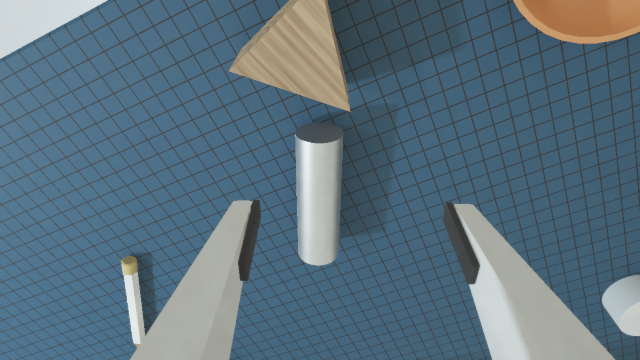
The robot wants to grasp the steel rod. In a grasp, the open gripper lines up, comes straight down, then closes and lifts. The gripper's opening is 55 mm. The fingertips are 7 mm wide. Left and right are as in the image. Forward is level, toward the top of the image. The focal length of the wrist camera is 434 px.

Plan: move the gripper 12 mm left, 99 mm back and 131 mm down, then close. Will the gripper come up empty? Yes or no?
No

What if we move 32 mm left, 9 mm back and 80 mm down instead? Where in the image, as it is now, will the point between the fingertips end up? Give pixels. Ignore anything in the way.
(274, 124)

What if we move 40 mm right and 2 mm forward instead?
(488, 204)

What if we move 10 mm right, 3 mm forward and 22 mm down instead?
(377, 163)

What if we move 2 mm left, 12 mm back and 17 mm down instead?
(343, 208)

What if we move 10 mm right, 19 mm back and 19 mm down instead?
(375, 221)

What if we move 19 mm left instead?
(288, 209)

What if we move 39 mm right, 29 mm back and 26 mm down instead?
(446, 232)

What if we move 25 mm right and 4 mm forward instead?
(438, 198)
